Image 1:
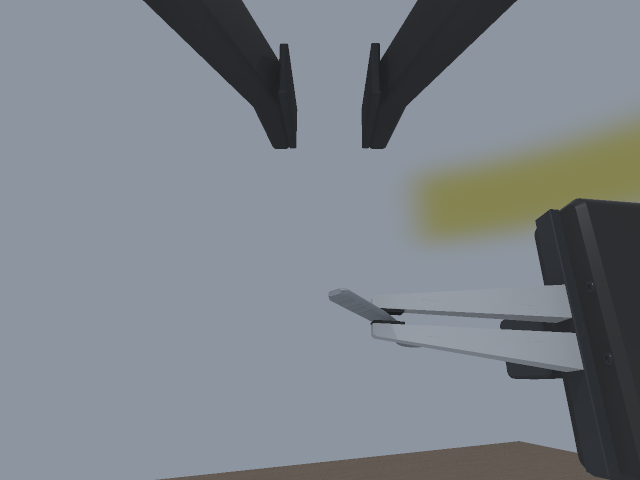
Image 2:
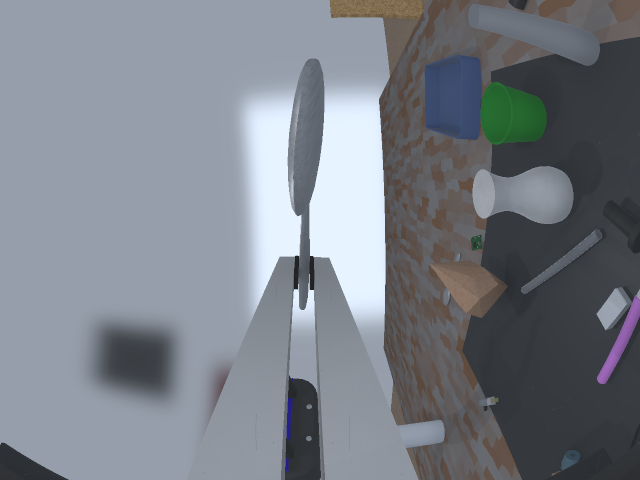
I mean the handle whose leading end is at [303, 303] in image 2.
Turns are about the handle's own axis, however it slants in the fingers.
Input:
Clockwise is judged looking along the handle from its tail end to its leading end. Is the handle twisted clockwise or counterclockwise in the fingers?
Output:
clockwise

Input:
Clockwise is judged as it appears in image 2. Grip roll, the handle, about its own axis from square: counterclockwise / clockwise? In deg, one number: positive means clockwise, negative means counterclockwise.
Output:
10.4

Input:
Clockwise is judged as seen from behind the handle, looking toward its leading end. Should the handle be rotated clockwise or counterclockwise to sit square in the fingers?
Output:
counterclockwise

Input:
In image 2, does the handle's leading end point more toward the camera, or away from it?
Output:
away

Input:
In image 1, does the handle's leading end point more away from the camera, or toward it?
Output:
toward
